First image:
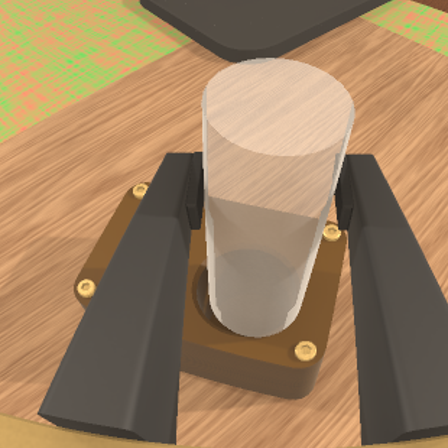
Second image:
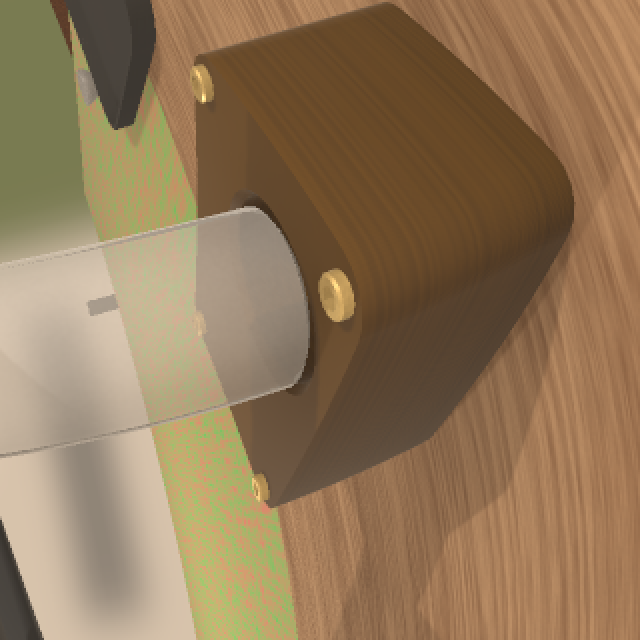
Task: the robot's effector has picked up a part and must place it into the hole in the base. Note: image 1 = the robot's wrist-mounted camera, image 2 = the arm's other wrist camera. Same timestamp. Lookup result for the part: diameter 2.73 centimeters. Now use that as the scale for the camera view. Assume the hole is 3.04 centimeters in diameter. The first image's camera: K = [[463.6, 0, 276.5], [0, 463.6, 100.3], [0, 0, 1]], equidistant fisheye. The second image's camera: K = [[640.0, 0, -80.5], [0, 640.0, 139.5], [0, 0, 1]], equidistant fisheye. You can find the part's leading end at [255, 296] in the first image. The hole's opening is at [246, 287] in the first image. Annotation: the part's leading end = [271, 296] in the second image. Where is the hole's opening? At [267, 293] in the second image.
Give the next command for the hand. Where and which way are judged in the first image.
Tilt the part's tail end 4 degrees left, pivoting on its tip. Move the part 3 mm left and 4 mm away from the camera. Then push it straight in.
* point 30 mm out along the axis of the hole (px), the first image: [241, 231]
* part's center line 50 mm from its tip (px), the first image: [268, 190]
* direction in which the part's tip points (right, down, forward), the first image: [-0.09, 0.78, 0.62]
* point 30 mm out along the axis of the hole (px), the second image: [82, 351]
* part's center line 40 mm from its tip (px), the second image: [5, 360]
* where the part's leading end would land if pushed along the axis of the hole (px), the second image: [278, 293]
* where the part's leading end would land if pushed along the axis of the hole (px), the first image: [255, 298]
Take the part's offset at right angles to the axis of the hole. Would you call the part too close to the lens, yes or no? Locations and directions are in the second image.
Yes
